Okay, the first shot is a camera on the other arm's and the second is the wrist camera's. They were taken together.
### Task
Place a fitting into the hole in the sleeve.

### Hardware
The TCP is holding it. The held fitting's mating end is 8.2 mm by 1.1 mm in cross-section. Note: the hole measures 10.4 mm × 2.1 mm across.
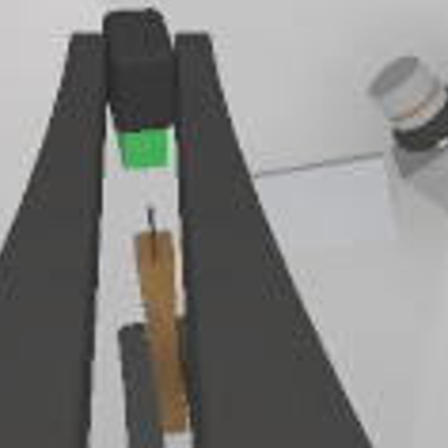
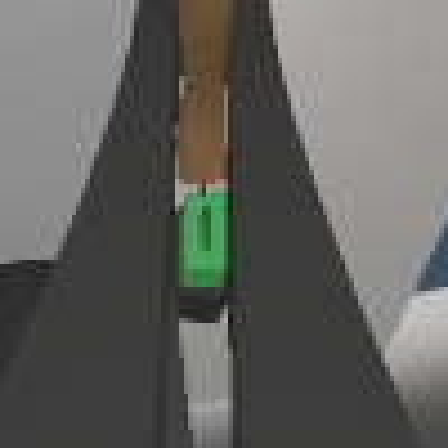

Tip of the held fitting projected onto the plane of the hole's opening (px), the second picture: (193, 226)
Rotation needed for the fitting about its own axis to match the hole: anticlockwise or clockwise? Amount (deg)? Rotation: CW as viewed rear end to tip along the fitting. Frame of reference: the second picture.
Clockwise, 5°
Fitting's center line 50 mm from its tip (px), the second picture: (203, 8)
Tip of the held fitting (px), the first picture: (151, 217)
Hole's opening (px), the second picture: (205, 227)
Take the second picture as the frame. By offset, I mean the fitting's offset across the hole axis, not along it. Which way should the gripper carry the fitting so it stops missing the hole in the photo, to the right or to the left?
It should carry it to the right.
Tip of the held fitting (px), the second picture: (201, 180)
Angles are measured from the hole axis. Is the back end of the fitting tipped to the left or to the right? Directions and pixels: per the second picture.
left
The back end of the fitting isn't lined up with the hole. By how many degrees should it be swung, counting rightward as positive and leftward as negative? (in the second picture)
+4°
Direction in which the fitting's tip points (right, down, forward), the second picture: [0.01, 0.62, 0.78]
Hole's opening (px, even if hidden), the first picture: (139, 143)
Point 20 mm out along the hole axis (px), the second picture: (214, 177)
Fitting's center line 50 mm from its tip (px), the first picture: (167, 386)
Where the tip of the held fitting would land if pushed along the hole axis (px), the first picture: (150, 142)
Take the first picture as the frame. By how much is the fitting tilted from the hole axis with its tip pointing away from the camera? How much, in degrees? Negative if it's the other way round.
-1
